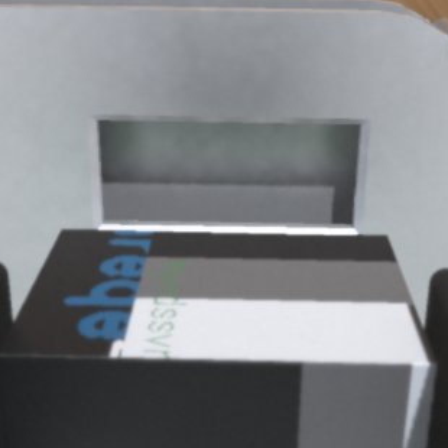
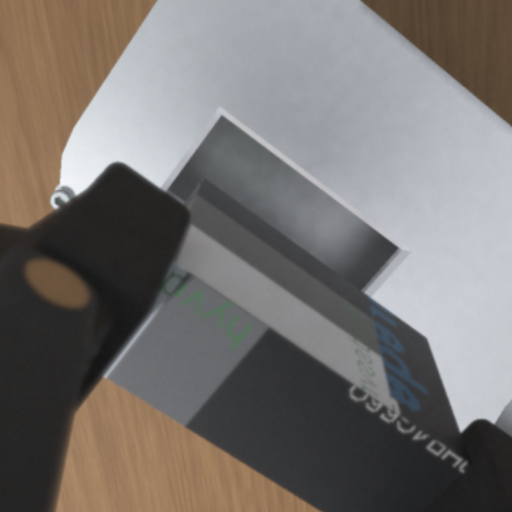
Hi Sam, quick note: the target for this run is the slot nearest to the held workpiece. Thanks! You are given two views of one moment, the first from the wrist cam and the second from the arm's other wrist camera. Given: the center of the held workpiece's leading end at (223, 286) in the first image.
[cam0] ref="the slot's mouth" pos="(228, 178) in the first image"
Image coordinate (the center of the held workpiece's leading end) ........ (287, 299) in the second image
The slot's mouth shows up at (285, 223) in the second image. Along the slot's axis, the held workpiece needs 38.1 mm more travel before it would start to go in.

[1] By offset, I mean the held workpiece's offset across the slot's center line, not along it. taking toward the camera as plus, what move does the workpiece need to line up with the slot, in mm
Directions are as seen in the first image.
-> +2 mm
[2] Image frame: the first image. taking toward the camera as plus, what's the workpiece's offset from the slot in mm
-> -2 mm
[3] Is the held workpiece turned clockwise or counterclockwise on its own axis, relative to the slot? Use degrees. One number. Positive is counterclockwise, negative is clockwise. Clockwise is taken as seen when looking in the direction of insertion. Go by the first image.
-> 0.0
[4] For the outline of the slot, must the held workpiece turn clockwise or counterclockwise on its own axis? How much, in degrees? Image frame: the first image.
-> 0.0°
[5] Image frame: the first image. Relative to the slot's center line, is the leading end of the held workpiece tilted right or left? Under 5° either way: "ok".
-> ok
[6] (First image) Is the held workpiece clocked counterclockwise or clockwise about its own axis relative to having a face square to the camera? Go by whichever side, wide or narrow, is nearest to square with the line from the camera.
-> counterclockwise
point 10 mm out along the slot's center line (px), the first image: (227, 199)
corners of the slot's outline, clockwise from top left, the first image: (95, 122), (362, 126), (354, 232), (100, 227)
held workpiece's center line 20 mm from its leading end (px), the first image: (218, 370)
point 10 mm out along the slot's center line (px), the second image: (284, 241)
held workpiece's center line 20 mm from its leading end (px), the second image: (286, 368)
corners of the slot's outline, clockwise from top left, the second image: (221, 116), (403, 252), (342, 320), (164, 194)
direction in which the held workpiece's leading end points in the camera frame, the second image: [0.01, -0.37, 0.93]
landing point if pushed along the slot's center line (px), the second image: (290, 217)
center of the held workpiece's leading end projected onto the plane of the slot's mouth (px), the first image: (228, 187)
